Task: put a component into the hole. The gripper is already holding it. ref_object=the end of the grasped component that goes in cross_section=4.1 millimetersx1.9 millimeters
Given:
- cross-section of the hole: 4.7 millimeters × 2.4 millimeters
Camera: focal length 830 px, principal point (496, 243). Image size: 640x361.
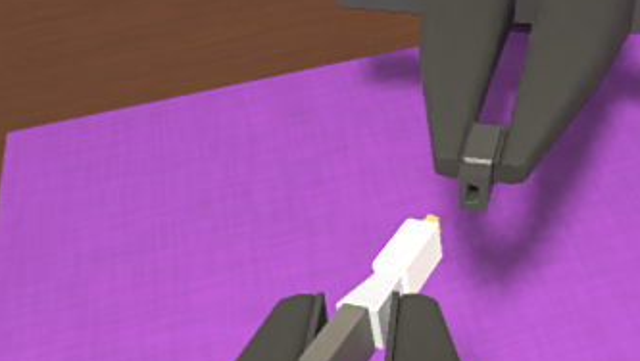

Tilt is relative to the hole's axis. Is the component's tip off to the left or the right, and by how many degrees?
The right, 12°

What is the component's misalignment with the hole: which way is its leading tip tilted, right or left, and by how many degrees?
Right, 12 degrees

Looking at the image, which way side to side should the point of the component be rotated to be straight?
Left

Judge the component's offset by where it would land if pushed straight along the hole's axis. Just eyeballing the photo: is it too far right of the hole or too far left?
It's too far left.

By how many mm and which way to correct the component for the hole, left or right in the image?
5 mm right

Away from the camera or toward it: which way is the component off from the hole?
toward
